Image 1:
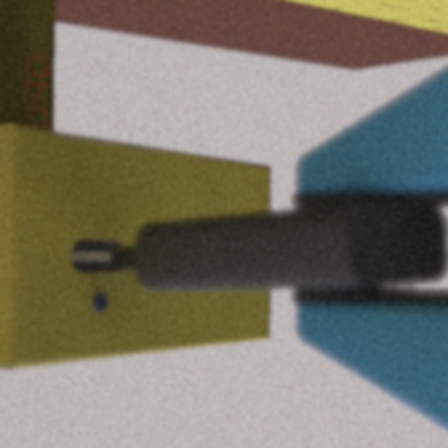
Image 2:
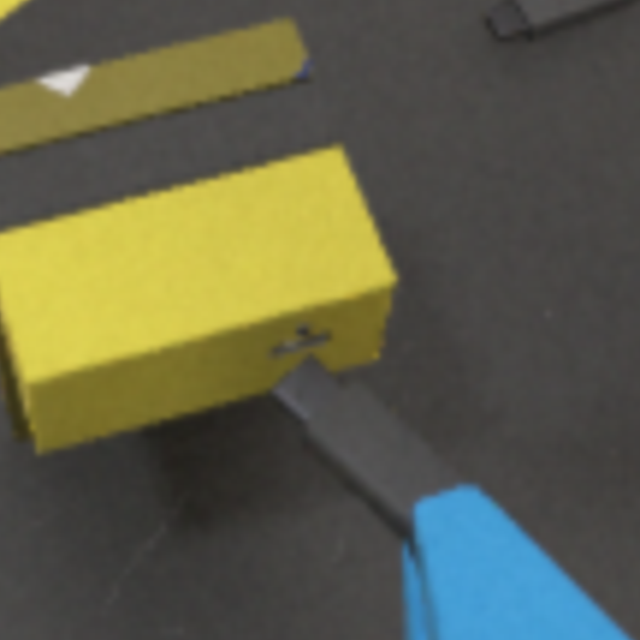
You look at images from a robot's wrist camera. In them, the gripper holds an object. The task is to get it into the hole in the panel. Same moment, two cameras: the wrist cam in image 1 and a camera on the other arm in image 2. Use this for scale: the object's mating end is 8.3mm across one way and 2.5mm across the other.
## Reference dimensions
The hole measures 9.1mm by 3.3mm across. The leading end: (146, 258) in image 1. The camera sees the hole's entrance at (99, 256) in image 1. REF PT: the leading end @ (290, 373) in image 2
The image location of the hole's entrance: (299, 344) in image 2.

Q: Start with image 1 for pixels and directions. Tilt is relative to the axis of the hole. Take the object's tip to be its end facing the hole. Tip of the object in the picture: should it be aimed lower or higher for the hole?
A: higher

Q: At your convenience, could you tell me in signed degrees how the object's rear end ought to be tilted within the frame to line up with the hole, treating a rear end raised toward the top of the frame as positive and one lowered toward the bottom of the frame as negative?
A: -2°

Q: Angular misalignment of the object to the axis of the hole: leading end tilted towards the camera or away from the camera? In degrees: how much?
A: 27° away

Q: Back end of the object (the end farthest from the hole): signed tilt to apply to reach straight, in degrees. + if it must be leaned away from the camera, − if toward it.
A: 27°

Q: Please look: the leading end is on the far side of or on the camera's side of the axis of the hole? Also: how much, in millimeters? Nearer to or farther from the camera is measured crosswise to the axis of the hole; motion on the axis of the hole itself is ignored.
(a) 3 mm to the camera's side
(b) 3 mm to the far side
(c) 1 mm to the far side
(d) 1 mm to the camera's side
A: b
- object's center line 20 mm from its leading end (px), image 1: (263, 251)
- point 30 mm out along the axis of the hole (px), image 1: (381, 256)
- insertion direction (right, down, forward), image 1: [-0.93, 0.01, 0.37]
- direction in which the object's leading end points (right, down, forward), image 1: [-0.66, 0.05, 0.75]
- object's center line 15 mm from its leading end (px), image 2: (372, 450)
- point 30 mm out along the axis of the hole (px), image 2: (376, 549)
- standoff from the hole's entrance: 4 mm
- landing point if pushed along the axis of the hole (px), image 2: (281, 349)
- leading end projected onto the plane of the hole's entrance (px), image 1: (114, 258)
